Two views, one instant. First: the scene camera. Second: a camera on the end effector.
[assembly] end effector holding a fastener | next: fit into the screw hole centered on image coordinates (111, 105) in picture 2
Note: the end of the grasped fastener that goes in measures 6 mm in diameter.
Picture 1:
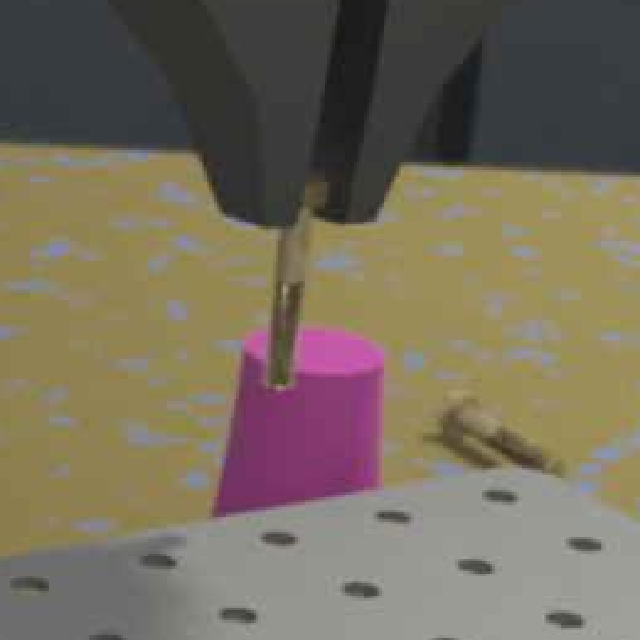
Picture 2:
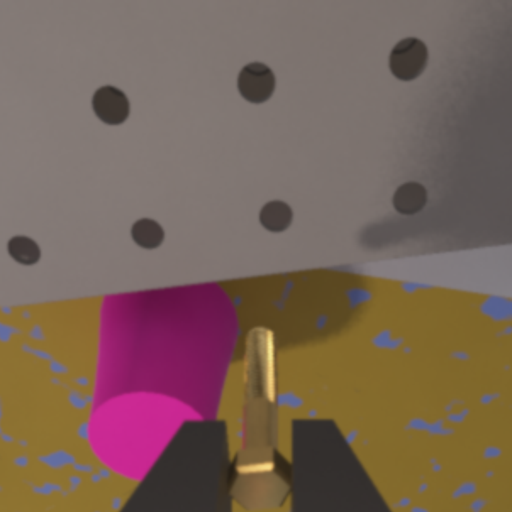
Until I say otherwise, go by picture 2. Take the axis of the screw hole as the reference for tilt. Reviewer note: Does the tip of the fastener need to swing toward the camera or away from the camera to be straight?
The tip needs to swing 3° toward the camera.

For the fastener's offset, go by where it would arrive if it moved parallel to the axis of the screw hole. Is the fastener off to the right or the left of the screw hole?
It's off to the right.

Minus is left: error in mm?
34 mm

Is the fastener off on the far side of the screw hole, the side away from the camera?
Yes

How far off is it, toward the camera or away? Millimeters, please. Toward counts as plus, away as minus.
-25 mm

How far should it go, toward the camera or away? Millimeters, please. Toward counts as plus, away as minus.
+25 mm
